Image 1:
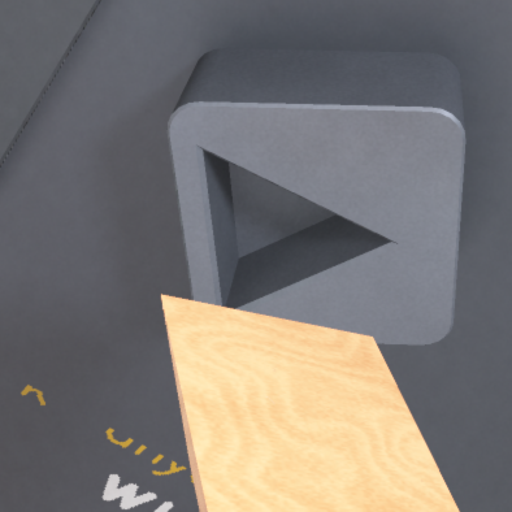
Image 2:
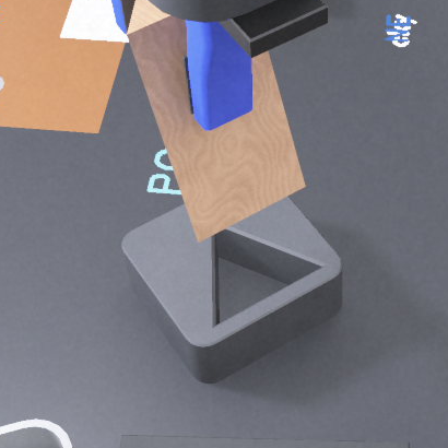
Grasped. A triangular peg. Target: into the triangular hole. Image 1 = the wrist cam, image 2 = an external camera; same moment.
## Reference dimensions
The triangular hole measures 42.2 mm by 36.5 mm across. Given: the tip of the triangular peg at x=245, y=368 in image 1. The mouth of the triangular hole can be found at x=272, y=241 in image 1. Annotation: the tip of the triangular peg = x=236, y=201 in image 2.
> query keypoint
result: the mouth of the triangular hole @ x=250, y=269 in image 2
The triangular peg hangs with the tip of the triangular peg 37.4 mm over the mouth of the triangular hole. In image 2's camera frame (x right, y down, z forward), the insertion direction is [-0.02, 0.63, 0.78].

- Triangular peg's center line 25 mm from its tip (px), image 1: x=282, y=489
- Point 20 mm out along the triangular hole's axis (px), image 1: x=256, y=308
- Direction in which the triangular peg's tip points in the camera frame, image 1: [-0.35, -0.50, 0.79]
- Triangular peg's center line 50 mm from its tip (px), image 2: x=192, y=61
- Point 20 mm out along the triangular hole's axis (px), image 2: x=247, y=233
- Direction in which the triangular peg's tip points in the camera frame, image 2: [0.20, 0.82, 0.53]
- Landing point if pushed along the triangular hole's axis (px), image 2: x=243, y=270
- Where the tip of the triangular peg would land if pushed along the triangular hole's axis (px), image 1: x=276, y=232
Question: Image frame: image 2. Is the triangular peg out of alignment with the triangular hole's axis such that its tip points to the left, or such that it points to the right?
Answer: Right
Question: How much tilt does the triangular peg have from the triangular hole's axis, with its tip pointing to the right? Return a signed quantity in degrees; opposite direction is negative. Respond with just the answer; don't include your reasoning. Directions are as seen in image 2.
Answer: 10
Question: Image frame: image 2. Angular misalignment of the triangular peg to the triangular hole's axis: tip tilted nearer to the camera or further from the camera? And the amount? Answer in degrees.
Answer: Nearer, 19°
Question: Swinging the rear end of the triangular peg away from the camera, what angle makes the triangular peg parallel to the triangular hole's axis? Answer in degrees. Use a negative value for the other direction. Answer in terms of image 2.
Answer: -19
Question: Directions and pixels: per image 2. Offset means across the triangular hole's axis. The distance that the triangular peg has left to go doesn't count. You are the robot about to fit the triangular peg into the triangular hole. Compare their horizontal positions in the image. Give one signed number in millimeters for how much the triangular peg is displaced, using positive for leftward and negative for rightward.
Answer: +3 mm
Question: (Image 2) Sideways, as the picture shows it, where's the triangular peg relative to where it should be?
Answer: Too far left
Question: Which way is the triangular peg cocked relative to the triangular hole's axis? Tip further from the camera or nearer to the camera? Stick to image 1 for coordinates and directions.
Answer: Further
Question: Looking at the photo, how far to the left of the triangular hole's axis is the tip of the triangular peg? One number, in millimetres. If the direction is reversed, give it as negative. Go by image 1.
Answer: 0
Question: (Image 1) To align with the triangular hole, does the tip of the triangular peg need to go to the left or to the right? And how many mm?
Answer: 0 mm
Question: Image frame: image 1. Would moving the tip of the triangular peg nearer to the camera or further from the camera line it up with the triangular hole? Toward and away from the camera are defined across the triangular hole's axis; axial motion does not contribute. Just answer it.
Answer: Further
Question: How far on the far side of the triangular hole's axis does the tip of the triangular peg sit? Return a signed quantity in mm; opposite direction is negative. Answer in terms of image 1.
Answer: -3
